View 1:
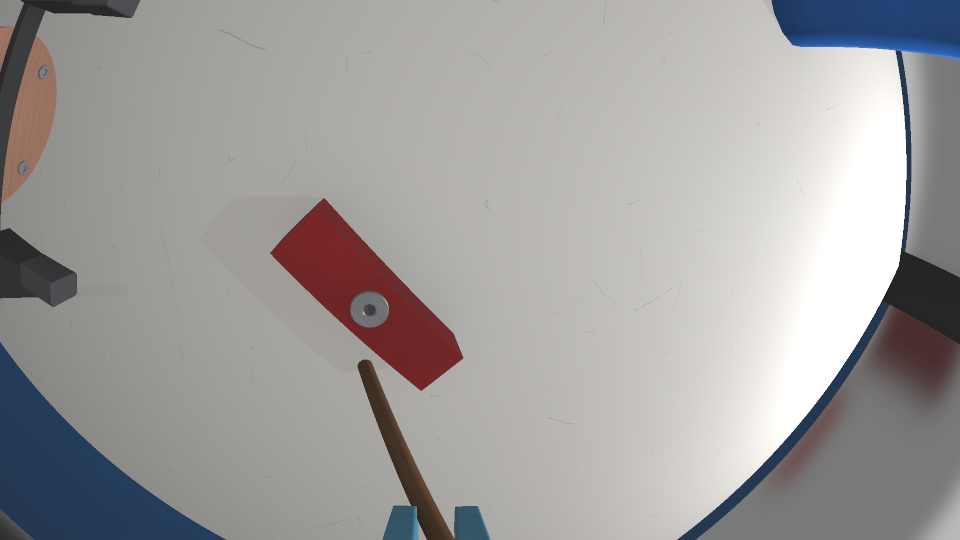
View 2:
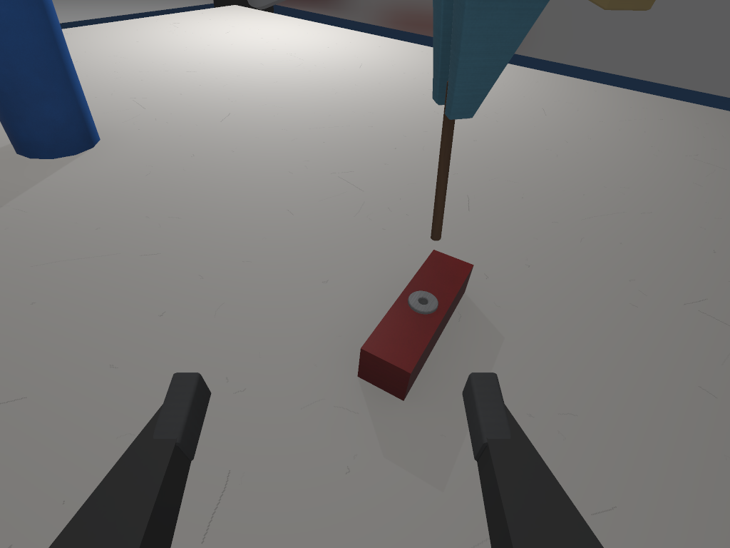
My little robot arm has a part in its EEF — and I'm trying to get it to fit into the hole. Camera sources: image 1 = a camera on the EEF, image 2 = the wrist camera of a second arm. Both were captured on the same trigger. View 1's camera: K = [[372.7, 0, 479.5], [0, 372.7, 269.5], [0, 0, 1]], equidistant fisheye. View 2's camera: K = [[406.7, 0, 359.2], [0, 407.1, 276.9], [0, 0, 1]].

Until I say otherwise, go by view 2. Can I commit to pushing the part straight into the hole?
Not yet. Swing the part's tail end 6° to the right and 10° toward the viewer, pivoting on its tip. Shift the part 1.3 mm to the right and 2.6 mm away from the viewer. Then push it straight in.
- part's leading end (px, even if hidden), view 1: (364, 364)
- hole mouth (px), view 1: (369, 310)
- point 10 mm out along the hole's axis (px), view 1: (369, 321)
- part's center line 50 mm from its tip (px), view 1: (414, 485)
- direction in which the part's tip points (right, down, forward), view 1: [-0.45, -0.34, 0.83]
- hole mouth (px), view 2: (423, 300)
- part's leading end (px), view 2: (435, 239)
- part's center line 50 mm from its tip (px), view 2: (447, 132)
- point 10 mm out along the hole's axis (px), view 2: (426, 288)
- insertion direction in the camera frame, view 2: [-0.07, 0.74, 0.67]
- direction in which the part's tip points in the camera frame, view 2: [-0.01, 0.86, 0.51]
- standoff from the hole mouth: 44.6 mm
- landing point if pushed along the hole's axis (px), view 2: (420, 303)
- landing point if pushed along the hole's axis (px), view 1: (366, 305)
